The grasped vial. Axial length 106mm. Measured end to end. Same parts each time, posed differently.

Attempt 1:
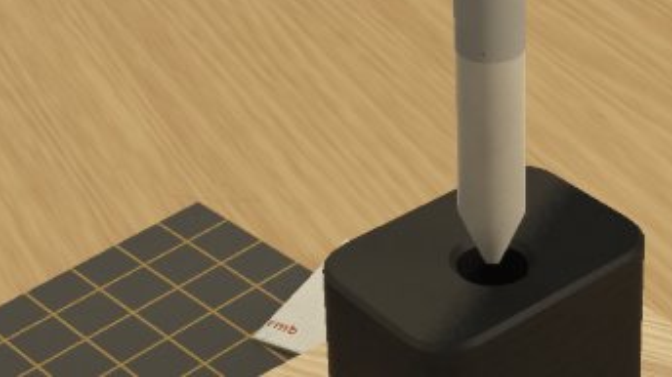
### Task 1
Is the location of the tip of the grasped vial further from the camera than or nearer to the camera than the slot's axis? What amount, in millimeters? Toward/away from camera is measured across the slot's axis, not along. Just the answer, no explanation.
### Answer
0.0 mm

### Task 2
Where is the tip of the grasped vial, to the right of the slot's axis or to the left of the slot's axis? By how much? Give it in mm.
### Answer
0.0 mm
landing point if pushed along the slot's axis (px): (492, 259)

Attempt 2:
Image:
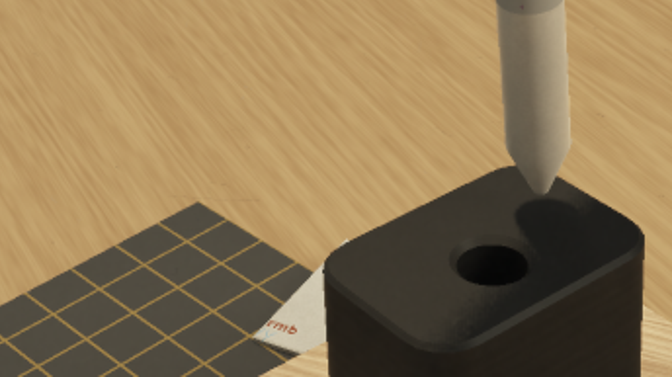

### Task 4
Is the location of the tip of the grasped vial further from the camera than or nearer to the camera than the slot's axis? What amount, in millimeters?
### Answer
further, 19.5 mm

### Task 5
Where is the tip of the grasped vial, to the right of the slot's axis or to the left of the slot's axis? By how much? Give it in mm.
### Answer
right, 10.8 mm
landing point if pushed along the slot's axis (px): (540, 209)

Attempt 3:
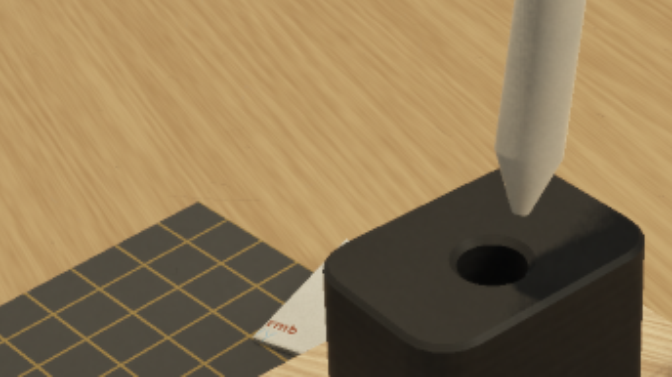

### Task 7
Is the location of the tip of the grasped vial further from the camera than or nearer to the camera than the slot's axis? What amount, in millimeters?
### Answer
nearer, 8.0 mm

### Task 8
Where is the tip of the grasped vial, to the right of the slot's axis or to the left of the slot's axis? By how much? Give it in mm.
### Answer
right, 6.1 mm
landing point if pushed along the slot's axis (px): (520, 282)

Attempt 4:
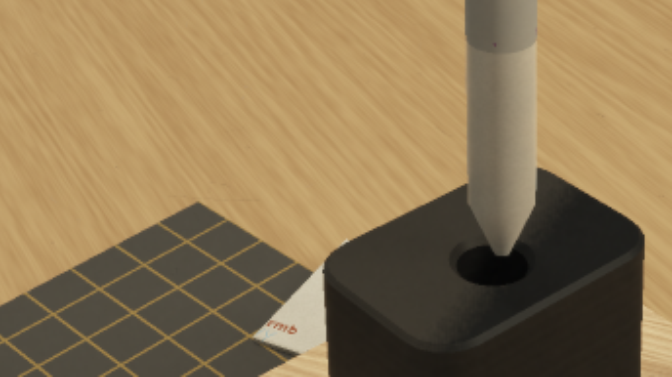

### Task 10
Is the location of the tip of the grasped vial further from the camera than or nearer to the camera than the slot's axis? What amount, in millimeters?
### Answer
further, 0.9 mm

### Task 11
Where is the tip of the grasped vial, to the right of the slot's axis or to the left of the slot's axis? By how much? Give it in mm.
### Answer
right, 2.1 mm
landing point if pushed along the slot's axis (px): (501, 257)

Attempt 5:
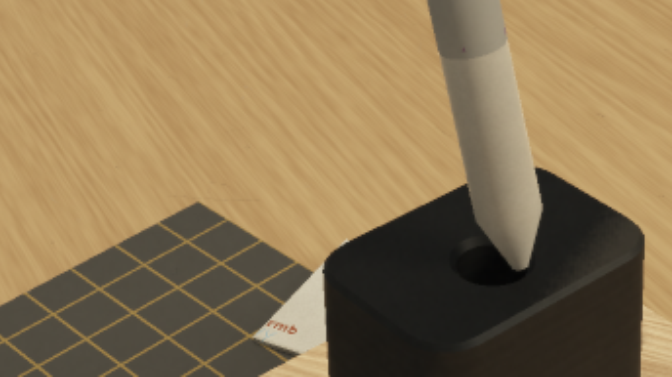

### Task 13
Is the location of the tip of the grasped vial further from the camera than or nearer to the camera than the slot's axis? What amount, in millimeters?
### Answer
nearer, 2.8 mm

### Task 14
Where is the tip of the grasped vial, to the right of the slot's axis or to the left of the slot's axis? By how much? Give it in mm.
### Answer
right, 6.1 mm
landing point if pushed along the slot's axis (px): (520, 267)

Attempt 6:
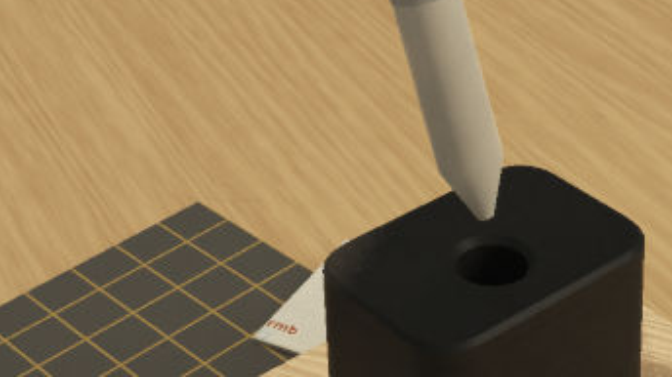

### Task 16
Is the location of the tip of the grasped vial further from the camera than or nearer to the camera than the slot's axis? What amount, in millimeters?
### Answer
further, 1.4 mm

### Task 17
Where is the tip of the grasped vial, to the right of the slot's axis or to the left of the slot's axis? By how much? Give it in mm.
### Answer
left, 1.3 mm
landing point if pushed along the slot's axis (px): (486, 255)

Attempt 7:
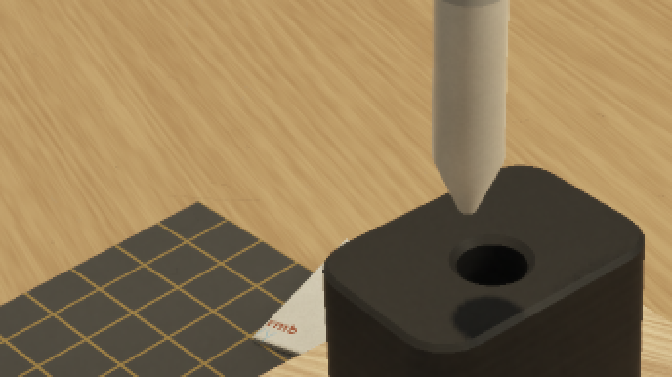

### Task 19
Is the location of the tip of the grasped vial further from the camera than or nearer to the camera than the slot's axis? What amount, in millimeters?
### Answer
nearer, 15.9 mm

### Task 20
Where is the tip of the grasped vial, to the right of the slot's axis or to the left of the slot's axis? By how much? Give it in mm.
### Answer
left, 5.1 mm
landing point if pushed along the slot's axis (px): (469, 304)

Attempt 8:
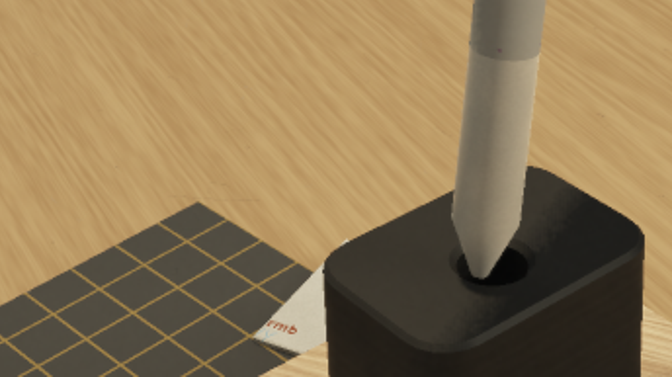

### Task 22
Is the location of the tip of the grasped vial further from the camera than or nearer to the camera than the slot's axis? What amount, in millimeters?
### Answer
nearer, 6.0 mm

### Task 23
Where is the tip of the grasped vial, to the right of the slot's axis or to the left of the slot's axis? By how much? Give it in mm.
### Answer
left, 2.8 mm
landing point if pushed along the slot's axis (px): (479, 276)
